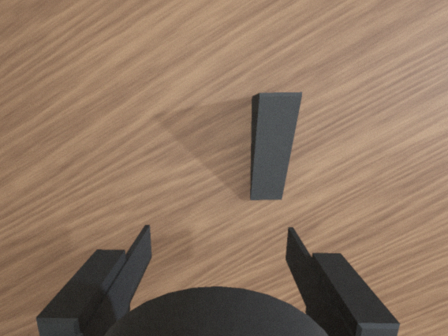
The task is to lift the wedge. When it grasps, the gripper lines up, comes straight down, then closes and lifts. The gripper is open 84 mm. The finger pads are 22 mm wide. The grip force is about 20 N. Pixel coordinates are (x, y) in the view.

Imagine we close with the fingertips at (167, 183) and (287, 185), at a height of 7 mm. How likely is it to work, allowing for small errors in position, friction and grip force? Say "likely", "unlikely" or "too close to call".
unlikely
